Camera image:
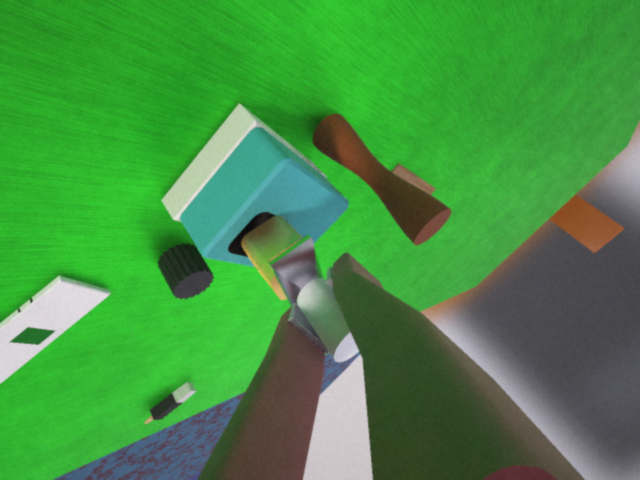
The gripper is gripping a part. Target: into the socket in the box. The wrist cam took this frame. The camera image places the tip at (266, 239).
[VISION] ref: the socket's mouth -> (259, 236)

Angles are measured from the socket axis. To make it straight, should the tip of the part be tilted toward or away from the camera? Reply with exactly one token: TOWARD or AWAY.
TOWARD
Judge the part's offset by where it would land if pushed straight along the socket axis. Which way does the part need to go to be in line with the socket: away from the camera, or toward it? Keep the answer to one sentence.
It needs to go toward the camera.
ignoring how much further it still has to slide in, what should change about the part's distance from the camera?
make it closer
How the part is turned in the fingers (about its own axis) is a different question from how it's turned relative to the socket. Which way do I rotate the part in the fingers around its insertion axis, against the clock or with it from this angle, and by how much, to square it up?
Against the clock, 28°
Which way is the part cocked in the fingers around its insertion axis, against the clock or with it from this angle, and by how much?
With the clock, 28°
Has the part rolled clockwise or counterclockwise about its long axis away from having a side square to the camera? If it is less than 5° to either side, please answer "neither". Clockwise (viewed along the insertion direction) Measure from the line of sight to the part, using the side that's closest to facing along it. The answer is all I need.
Clockwise
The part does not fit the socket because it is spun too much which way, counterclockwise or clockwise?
clockwise
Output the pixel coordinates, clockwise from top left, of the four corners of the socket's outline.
(260, 208), (292, 222), (258, 259), (222, 251)
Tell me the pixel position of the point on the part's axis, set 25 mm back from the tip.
(297, 275)
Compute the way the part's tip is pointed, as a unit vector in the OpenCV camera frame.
[-0.60, -0.60, 0.53]
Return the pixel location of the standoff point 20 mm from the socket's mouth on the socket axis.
(283, 268)
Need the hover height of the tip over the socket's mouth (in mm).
2
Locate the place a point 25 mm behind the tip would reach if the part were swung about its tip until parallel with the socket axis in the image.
(296, 279)
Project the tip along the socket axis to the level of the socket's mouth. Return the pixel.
(264, 236)
